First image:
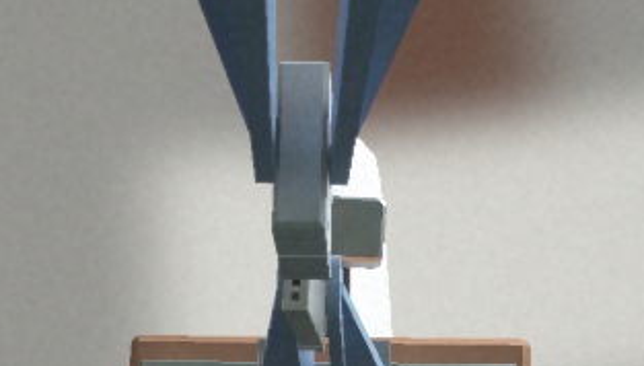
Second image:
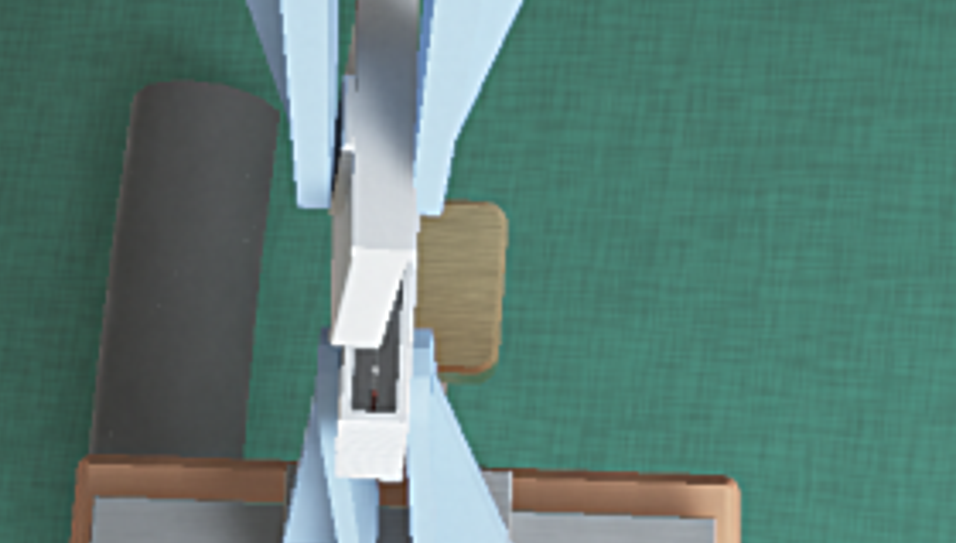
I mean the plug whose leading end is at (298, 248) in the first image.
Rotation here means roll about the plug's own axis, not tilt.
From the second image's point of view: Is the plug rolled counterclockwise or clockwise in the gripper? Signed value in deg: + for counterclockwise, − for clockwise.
+2

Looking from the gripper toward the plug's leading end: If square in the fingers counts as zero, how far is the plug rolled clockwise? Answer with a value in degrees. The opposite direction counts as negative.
-2

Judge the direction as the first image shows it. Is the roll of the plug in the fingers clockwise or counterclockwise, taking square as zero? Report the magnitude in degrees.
2 degrees clockwise
